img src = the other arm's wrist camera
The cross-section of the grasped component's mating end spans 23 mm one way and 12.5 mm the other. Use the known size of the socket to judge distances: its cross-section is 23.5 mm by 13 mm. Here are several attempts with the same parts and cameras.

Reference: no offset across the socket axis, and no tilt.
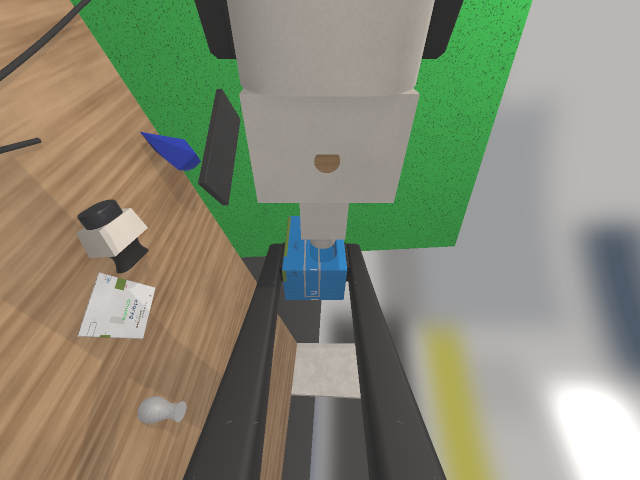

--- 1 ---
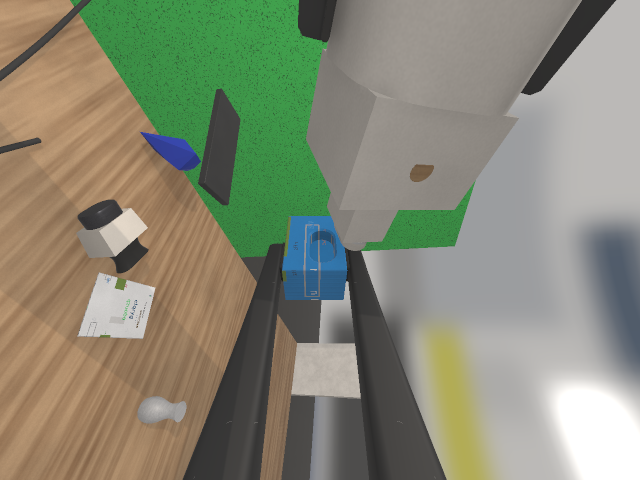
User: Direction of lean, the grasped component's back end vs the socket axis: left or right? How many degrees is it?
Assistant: 11 degrees right
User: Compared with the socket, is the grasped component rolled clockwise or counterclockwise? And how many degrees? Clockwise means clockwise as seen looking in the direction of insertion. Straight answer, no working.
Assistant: 14 degrees counterclockwise

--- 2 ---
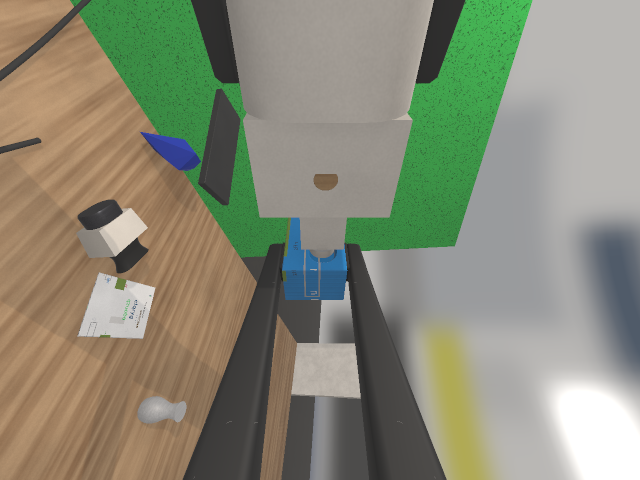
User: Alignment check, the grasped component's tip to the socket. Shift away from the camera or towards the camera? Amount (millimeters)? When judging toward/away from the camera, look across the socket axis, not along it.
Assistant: 0.1 mm towards
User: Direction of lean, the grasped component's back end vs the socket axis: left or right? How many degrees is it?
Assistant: 0 degrees
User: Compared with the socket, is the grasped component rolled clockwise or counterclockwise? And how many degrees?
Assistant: 0 degrees
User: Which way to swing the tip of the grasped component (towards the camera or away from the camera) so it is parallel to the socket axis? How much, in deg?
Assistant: 0 degrees

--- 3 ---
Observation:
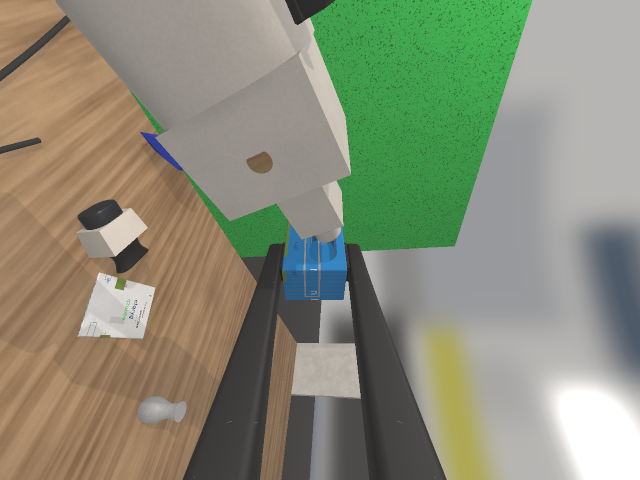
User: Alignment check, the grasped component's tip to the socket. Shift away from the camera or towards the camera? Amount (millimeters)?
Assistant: 1.4 mm away
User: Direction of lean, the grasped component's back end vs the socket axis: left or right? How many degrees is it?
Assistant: 26 degrees left
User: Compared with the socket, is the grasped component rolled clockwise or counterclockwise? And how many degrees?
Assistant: 3 degrees clockwise

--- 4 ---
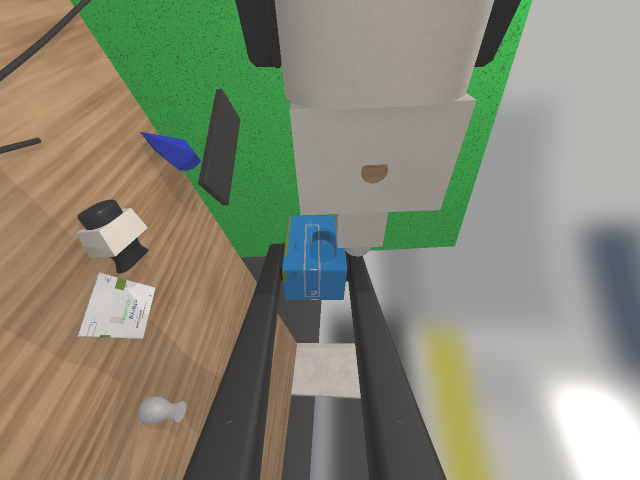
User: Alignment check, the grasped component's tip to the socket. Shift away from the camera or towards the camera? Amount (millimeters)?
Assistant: 1.6 mm away
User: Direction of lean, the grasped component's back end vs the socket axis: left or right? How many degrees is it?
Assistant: 3 degrees left
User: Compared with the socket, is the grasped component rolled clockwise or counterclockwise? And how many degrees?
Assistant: 0 degrees
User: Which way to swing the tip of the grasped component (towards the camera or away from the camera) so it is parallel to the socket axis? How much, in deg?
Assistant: 1 degree towards

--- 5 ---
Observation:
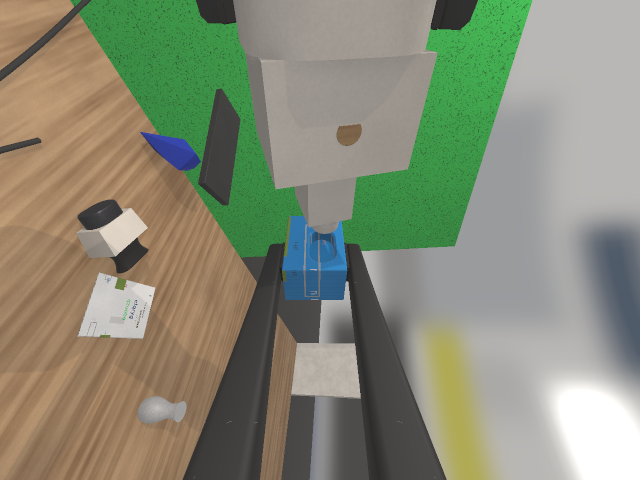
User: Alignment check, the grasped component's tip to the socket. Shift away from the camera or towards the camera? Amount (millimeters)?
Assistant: 1.8 mm towards
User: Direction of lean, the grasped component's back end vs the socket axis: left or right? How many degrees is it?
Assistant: 0 degrees
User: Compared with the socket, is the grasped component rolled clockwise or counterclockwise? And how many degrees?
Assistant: 16 degrees counterclockwise
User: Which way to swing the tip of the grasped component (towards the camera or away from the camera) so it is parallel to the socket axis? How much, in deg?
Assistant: 0 degrees
